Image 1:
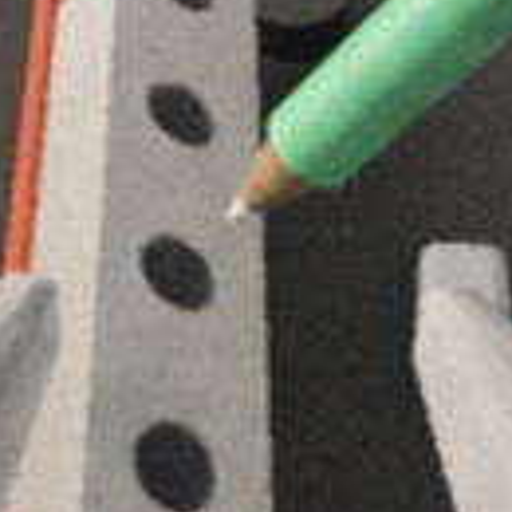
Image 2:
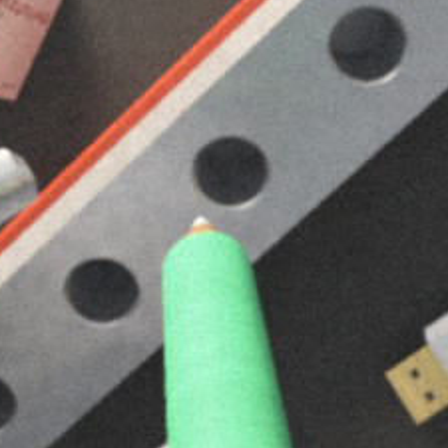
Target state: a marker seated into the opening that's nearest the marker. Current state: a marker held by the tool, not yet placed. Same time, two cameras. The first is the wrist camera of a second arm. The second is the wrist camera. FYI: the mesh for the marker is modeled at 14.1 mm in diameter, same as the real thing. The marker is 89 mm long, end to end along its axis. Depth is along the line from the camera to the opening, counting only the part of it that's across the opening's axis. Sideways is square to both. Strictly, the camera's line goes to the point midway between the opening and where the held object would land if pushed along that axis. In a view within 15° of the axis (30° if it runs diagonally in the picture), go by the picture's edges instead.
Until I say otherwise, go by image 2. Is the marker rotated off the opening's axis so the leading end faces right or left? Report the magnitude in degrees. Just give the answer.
Left, 5°
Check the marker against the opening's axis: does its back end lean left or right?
Right
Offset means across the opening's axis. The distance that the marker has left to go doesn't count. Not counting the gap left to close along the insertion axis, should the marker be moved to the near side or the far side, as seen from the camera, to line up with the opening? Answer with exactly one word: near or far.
near
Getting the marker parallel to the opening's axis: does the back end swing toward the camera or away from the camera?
Toward
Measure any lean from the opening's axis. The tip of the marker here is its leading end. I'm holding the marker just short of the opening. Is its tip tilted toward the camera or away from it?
Toward the camera.
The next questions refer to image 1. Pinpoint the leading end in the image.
(232, 218)
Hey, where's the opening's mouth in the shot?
(181, 271)
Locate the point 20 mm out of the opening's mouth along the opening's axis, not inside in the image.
(241, 208)
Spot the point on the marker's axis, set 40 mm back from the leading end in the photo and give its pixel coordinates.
(406, 57)
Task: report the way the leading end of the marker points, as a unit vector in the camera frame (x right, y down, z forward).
[-0.59, 0.49, 0.64]
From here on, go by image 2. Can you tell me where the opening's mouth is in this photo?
(230, 173)
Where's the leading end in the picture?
(200, 221)
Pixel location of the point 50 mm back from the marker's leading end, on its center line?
(221, 389)
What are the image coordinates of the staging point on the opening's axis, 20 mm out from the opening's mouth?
(230, 211)
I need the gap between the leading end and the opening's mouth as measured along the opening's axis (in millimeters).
22.0 mm
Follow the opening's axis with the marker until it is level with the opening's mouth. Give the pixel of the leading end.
(204, 178)
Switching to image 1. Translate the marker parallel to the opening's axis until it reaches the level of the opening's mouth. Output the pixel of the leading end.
(165, 288)
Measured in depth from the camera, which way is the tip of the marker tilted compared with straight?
Toward the camera
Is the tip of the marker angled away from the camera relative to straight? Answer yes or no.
no
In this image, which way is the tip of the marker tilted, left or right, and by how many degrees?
Left, 3 degrees
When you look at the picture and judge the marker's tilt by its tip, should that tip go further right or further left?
The tip should go further right.
